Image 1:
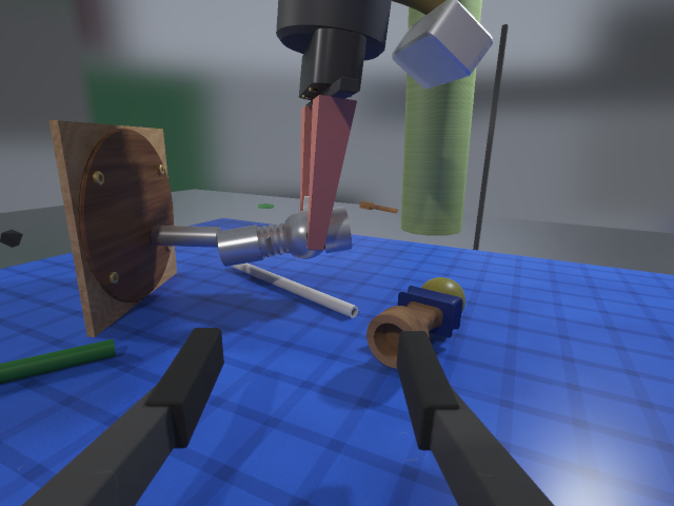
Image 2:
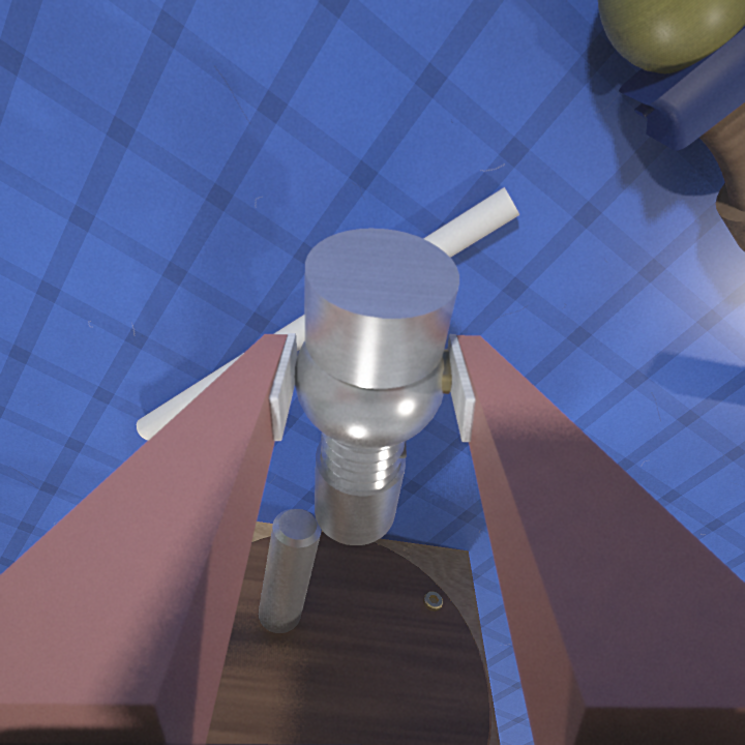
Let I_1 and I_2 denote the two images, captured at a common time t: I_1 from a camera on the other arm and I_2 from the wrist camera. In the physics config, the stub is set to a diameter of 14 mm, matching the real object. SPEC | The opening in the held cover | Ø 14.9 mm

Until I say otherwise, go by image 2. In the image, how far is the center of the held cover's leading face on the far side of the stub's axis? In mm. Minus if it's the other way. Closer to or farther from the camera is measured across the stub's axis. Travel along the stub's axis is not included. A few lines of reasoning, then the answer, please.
Image 2: leading end at (354, 508), stub at (297, 523)
Image 1: leading end at (222, 249), stub at (221, 237)
Let g be the gap along the axis, d the offset away from image 2's camera, and s the offset to the right in image 2
s ≈ 14.9 mm
In image 2 it looks 7.0 mm out along the axis: 0.64 g + 0.77 d - 0.05 s = 7.0
In image 1 it looks 0.8 mm out along the axis: 0.96 g + 0.04 d - 0.29 s = 0.8
Solving: g = 5.1 mm, d = 5.8 mm
So: +5.8
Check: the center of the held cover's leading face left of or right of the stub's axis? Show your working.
Leading end at (354, 508), stub at (297, 523)
Gap along the axis ≈ 5.1 mm
Pushed straight on, it lands at (351, 520)
Its miss has a component of 51.4 px right
Scale that way ≈ 3.44 px/mm
Offset = 51.4 / 3.44 = 14.9 mm
So: Right
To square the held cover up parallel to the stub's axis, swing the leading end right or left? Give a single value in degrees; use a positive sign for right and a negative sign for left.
-6
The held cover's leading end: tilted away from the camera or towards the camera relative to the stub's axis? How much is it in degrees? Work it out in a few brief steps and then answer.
Leading end at (354, 508)
50 mm back along its center line: (368, 390)
If it were straight, that would be at (394, 370)
The difference has a component of 22.3 px towards the camera
At about 2.42 px/mm, that's 22.3 / 2.42 = 9.2 mm
Its back end leans asin(9.2 / 50) = 11° that way, so its leading end points away from the camera
So: 11 degrees away
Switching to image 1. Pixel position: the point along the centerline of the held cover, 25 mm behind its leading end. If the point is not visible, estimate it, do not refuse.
(260, 242)
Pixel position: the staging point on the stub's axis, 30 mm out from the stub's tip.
(264, 238)
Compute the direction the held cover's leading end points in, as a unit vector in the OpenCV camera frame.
[-0.98, 0.17, -0.06]
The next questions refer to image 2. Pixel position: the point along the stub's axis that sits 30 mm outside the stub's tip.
(313, 447)
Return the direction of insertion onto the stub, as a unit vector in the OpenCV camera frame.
[-0.21, 0.80, 0.56]
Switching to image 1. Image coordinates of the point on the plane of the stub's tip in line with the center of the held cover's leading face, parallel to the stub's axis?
(214, 248)
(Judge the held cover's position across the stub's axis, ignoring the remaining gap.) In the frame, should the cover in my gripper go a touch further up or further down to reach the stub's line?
up
